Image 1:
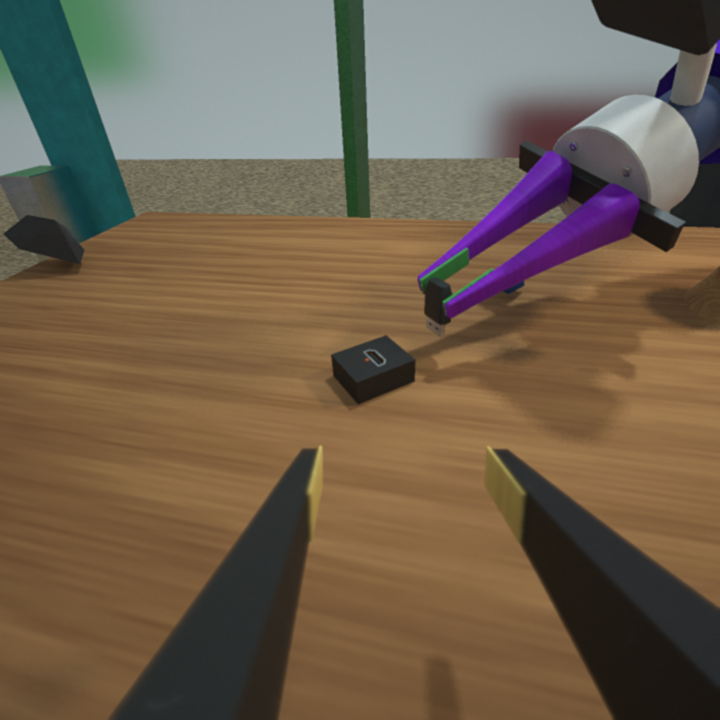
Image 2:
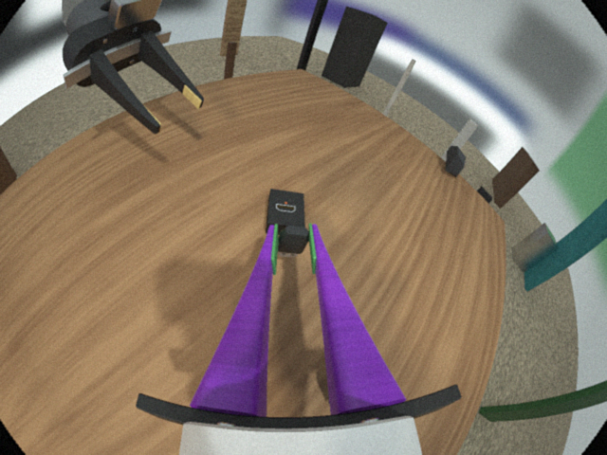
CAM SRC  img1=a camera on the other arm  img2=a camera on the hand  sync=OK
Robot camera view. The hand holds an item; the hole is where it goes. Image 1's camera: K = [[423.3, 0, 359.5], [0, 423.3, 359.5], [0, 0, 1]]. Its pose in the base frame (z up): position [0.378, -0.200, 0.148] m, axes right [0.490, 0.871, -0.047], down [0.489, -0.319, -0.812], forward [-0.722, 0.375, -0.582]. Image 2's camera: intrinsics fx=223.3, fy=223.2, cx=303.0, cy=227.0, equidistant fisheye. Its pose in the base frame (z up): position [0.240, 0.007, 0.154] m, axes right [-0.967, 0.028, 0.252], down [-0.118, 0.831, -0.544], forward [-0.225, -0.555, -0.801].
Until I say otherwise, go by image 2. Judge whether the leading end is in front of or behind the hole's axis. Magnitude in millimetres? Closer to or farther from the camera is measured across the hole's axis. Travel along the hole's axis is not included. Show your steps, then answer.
Image 2: leading end at (287, 254), hole at (285, 208)
Image 1: leading end at (436, 331), hole at (375, 357)
Let g be the gap along the axis, d the offset away from image 2's camera, and s the offset to the right in image 2
s ≈ 12.6 mm
In image 2 it looks -30.4 mm out along the axis: 0.64 g + 0.77 d - 0.04 s = -30.4
In image 1 it looks 13.9 mm out along the axis: 0.82 g - 0.15 d + 0.56 s = 13.9
Solving: g = 1.1 mm, d = -39.7 mm
=> In front, 39.7 mm
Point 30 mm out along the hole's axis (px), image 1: (374, 308)
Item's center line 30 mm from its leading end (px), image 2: (296, 231)
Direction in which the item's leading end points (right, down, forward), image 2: [-0.25, 0.54, 0.80]
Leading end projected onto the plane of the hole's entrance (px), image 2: (286, 255)
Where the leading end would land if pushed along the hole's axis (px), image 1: (436, 333)
